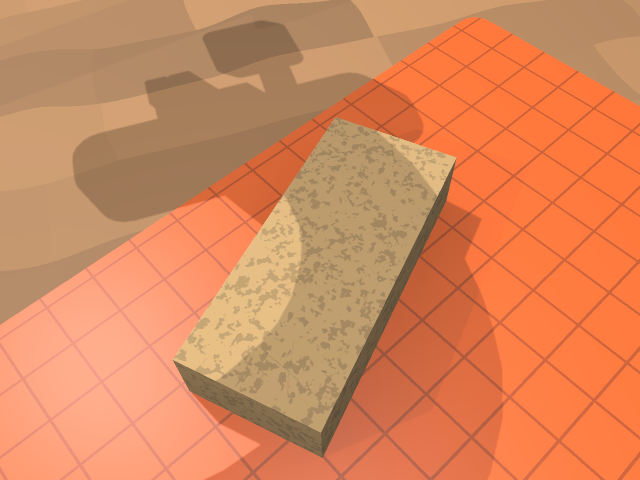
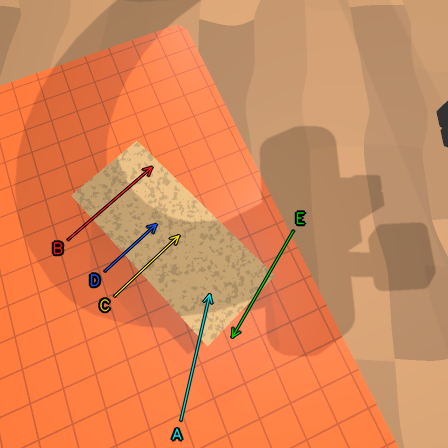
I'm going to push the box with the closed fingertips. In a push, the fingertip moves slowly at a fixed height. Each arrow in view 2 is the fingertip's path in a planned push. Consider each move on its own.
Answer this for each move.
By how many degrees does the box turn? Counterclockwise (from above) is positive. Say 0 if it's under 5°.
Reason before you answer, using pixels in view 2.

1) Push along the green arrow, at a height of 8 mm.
Center of mass: (173, 238)
Path: (293, 230) to (232, 337)
Looking along the push, its line passes 67 mm left of the center of mass.
Pushing on the left turns it clockwise.
Answer: -34

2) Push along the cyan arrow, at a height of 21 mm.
Center of mass: (173, 238)
Path: (180, 420) to (209, 294)
Looking along the push, its line passes 33 mm right of the center of mass.
Pushing on the right turns it counterclockwise.
Answer: 24
